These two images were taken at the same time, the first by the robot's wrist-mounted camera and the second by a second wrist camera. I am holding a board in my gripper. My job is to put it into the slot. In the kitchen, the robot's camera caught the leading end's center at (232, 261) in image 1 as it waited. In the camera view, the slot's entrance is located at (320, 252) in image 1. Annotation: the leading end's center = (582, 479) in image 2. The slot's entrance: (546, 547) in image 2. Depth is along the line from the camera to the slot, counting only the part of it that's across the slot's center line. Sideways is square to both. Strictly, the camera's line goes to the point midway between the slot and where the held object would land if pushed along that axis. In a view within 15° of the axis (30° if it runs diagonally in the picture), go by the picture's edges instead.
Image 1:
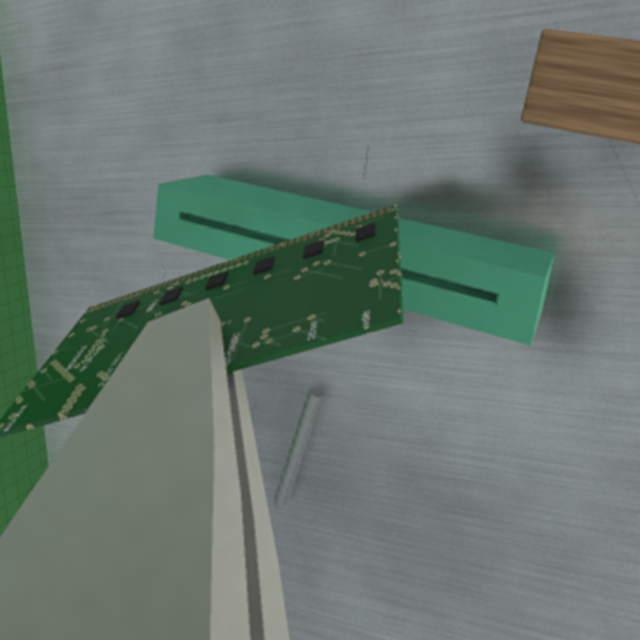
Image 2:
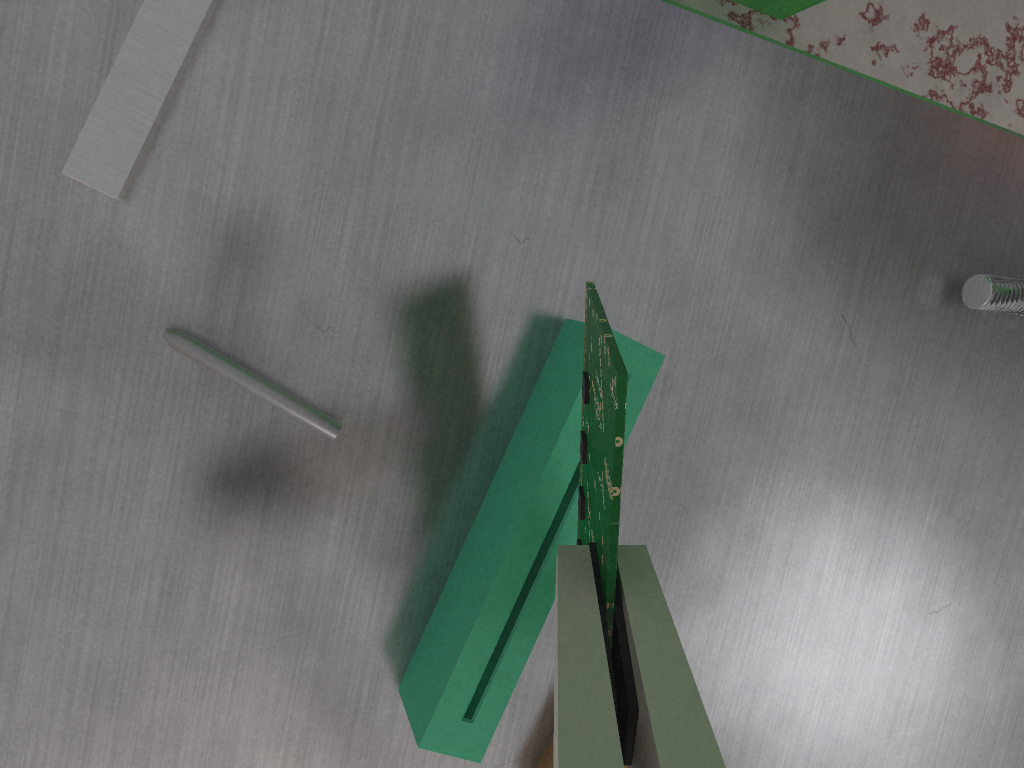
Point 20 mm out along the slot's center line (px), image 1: (290, 268)
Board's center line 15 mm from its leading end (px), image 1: (221, 287)
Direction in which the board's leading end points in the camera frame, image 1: [0.14, -0.36, 0.92]
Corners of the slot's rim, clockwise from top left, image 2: (618, 378), (626, 381), (474, 714), (466, 712)
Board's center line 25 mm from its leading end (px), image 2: (592, 536)
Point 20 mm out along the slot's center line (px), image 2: (576, 577)
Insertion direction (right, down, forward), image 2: [-0.31, -0.16, 0.94]
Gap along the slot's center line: 12.4 mm
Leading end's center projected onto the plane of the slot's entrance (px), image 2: (563, 466)
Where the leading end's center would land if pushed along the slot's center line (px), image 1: (253, 252)

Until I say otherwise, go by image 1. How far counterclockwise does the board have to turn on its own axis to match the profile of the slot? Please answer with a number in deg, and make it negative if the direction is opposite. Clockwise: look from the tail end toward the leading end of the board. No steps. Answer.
-28

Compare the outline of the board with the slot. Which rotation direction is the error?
Counterclockwise

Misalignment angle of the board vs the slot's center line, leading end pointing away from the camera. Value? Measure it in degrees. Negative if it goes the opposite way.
9

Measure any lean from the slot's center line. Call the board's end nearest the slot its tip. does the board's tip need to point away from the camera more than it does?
no

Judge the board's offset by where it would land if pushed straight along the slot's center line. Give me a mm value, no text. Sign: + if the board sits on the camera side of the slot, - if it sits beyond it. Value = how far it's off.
-20.0

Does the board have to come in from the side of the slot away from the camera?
Yes

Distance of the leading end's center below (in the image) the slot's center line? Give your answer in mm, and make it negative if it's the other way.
-8.5

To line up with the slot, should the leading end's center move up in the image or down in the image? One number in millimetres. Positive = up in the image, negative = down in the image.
-8.5

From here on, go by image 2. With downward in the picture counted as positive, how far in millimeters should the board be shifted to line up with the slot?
+21.3 mm
